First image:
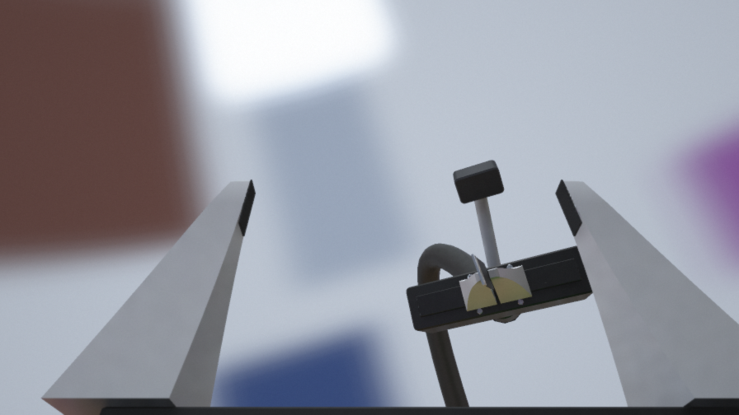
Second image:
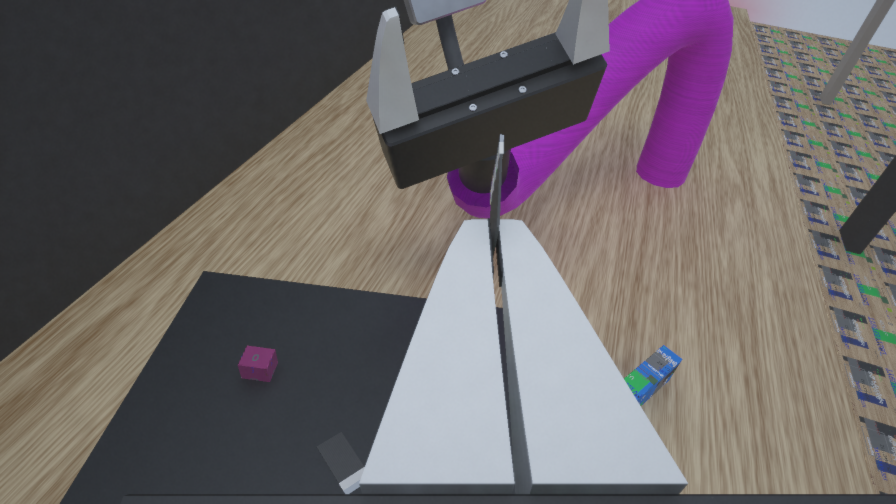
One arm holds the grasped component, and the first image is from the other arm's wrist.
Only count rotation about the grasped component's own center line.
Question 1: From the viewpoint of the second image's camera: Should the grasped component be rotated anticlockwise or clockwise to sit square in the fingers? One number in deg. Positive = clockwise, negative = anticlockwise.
-5
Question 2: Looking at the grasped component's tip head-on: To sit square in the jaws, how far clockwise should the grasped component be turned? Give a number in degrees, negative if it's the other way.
5
